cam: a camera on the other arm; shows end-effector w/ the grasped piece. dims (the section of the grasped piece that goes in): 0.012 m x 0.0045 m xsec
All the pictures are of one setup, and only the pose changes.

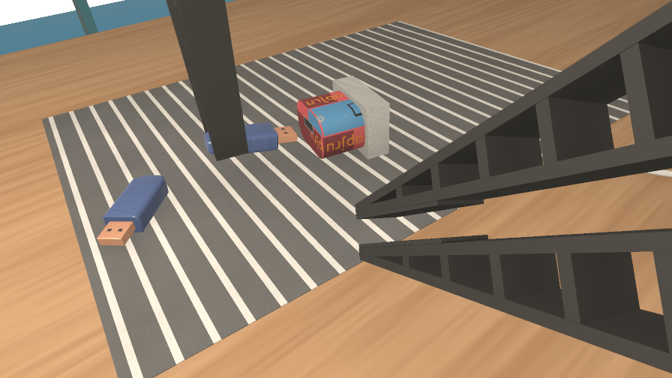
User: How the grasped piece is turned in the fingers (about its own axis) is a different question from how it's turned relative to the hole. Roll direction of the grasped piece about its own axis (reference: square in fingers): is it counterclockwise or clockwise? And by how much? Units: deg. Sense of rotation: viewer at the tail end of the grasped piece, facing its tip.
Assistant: 0.0°
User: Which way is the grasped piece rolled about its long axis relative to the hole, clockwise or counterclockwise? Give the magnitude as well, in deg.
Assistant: Counterclockwise, 1.5°

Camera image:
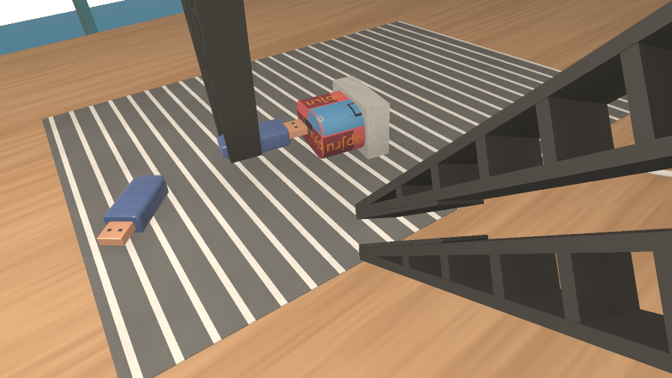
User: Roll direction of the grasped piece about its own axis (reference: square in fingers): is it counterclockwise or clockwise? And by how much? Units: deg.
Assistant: 0.0°
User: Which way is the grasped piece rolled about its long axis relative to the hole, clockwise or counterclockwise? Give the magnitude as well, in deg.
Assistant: 0.0°

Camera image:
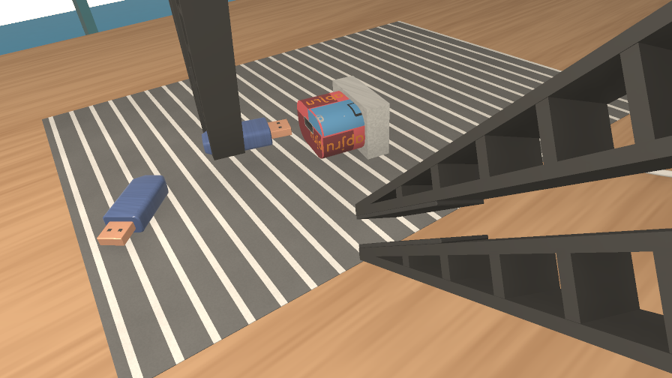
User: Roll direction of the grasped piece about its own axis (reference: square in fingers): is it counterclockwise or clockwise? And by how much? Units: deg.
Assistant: 0.0°
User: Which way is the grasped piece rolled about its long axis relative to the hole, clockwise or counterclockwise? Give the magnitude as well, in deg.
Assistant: Clockwise, 0.8°

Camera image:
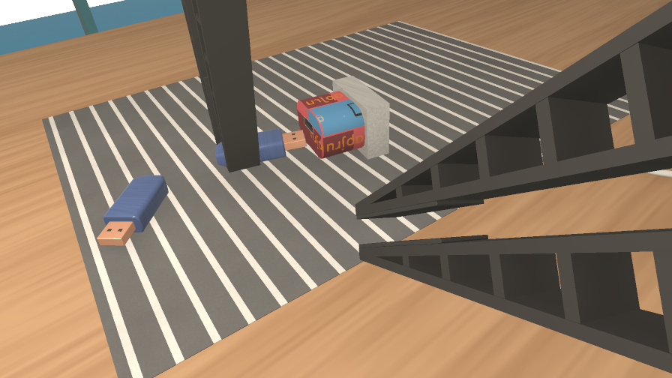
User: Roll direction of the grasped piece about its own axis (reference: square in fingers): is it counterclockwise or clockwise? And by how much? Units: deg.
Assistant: Counterclockwise, 0.3°
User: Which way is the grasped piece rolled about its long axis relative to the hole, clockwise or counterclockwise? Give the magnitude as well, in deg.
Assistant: Counterclockwise, 1.8°

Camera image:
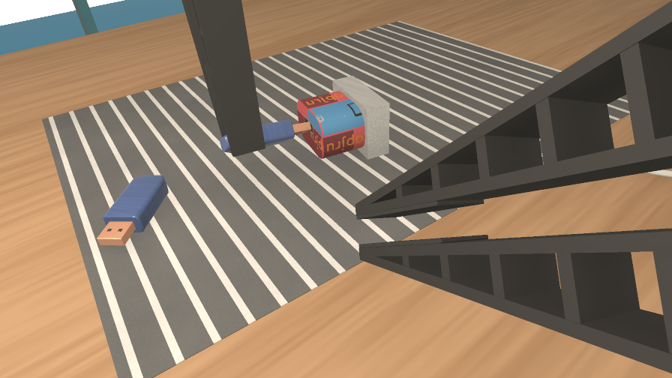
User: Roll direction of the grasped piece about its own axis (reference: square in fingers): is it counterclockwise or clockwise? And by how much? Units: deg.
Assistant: Counterclockwise, 25.6°
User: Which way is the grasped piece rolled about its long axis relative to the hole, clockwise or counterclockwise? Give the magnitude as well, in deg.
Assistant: Counterclockwise, 35.4°

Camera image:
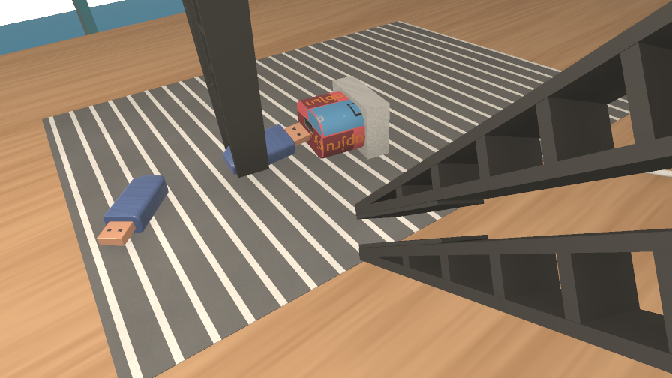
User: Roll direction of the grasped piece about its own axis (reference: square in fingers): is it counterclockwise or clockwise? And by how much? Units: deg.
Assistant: Clockwise, 17.3°
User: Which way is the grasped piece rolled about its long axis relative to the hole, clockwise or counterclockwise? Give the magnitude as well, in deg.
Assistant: Clockwise, 17.0°

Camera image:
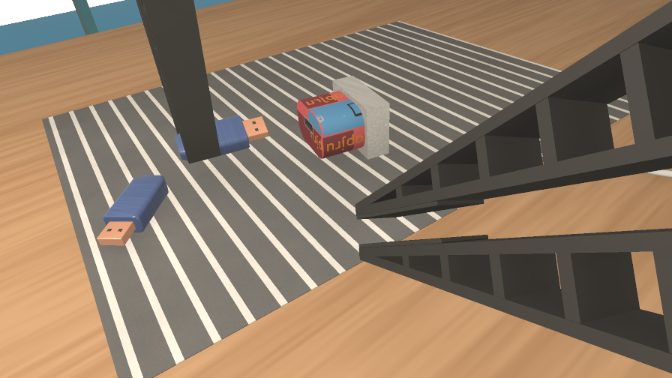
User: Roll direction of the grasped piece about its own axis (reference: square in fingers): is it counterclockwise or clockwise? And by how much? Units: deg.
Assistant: Clockwise, 23.8°
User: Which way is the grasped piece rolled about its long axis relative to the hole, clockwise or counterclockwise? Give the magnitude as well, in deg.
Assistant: Clockwise, 23.9°

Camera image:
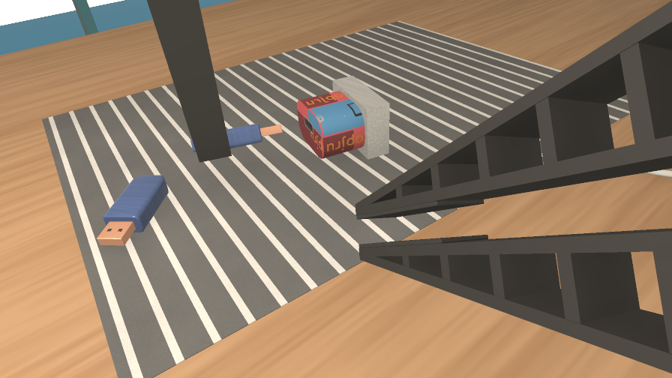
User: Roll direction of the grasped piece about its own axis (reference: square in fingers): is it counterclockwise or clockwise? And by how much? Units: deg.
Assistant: Counterclockwise, 27.2°
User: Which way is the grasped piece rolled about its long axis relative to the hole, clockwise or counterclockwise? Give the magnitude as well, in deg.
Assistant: Counterclockwise, 27.2°
